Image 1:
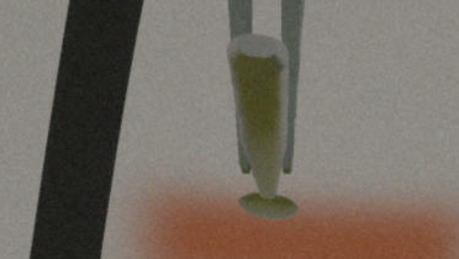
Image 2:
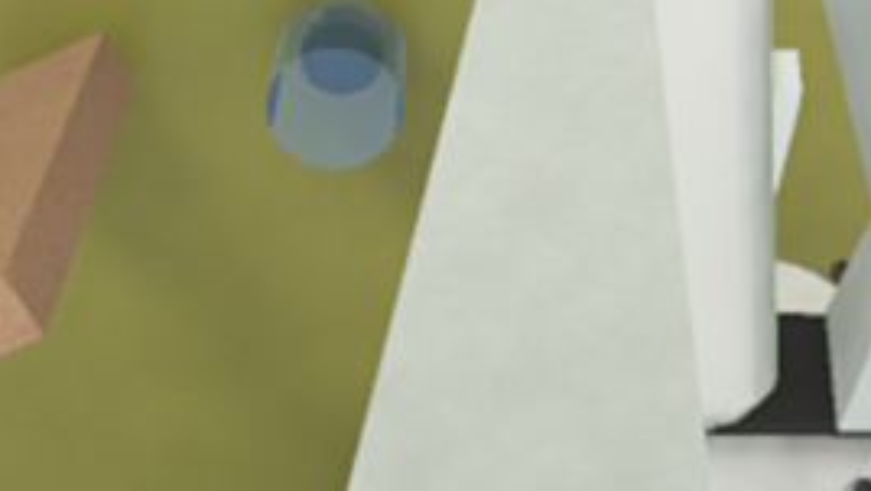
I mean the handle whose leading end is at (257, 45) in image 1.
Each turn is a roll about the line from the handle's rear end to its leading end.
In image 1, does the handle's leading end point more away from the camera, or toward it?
Toward
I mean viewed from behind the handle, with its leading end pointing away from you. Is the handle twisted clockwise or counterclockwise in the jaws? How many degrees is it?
Counterclockwise, 6°
